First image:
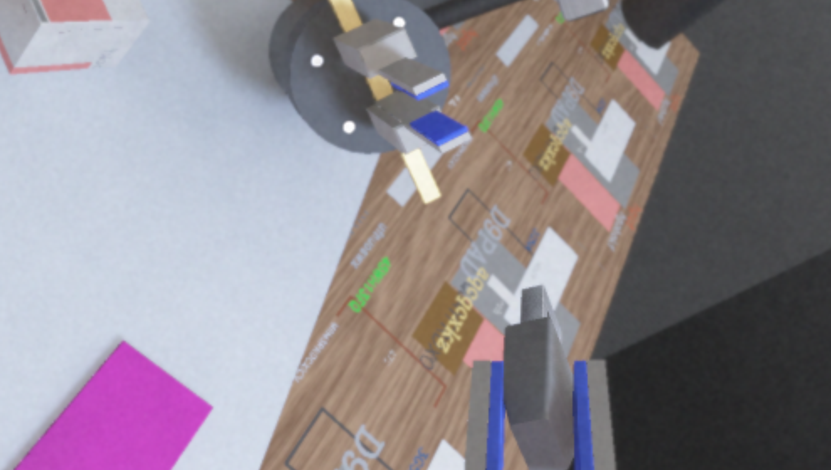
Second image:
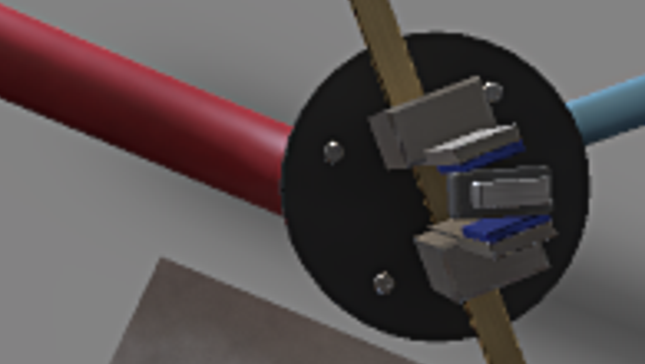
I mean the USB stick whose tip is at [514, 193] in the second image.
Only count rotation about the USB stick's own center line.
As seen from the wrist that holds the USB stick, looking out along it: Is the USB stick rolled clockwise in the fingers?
No
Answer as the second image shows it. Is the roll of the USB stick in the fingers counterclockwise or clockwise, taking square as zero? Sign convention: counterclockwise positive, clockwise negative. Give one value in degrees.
-17
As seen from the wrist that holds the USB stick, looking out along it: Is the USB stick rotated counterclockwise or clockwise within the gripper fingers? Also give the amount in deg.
Counterclockwise, 17 degrees
